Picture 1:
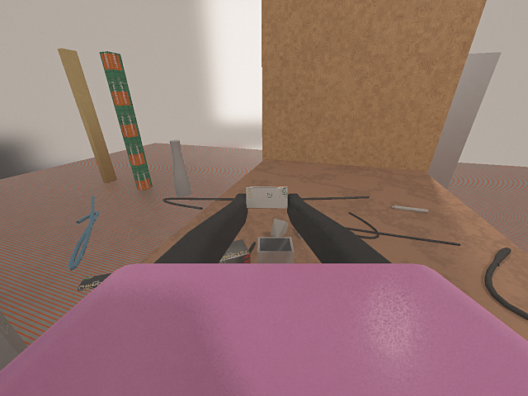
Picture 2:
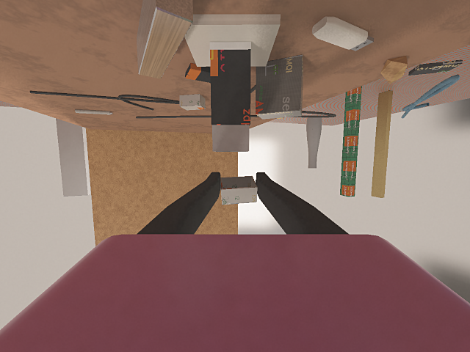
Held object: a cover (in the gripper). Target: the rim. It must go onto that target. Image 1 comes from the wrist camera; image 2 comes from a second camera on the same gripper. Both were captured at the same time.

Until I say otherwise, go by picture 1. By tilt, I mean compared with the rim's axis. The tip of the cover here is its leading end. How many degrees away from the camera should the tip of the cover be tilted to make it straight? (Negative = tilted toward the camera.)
21°

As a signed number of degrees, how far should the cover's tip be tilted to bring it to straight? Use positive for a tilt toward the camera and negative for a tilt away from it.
-21°

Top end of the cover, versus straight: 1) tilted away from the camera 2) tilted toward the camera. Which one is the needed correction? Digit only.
2

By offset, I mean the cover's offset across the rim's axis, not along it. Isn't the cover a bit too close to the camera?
No

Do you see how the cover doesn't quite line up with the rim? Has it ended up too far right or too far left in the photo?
It's ended up too far left.
